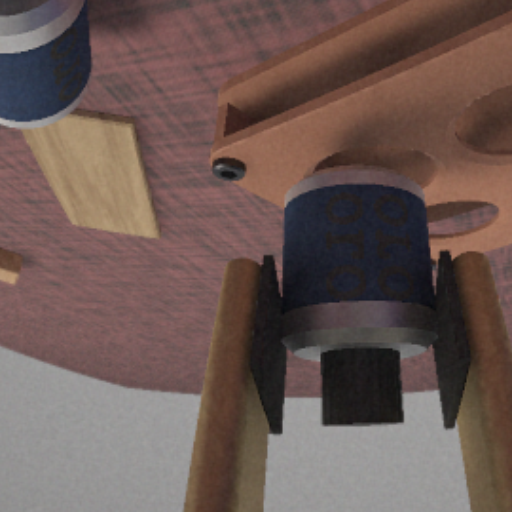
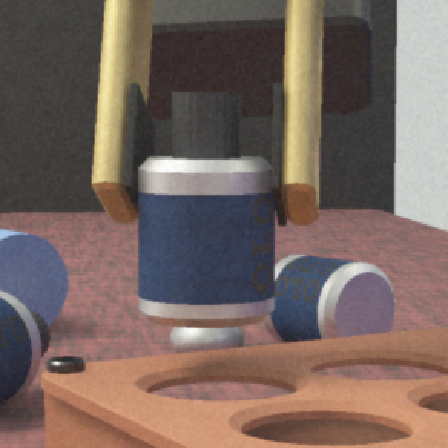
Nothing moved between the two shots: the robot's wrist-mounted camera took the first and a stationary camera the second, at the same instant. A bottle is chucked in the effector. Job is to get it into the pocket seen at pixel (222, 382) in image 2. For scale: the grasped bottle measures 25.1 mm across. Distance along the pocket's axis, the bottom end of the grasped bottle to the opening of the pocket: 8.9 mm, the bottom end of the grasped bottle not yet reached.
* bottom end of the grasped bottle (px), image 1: (354, 191)
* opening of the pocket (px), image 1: (375, 181)
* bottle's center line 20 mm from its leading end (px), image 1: (358, 297)
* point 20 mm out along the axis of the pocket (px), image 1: (380, 271)
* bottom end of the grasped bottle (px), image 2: (206, 319)
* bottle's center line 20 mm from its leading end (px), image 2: (206, 211)
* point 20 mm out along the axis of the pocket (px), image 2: (222, 269)
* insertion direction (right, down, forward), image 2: [0.00, 0.99, 0.10]
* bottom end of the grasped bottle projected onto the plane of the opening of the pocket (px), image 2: (206, 366)
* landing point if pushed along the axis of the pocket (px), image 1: (353, 149)

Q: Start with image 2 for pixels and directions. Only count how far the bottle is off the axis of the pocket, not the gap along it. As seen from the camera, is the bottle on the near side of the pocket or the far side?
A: far

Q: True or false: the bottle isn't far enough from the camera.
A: False

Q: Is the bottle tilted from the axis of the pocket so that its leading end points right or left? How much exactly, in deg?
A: 0 degrees

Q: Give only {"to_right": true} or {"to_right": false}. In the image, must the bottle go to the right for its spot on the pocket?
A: {"to_right": true}

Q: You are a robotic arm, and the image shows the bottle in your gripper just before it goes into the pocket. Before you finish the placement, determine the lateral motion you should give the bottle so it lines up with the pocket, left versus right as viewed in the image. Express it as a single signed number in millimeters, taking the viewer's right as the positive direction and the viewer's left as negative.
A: +3 mm
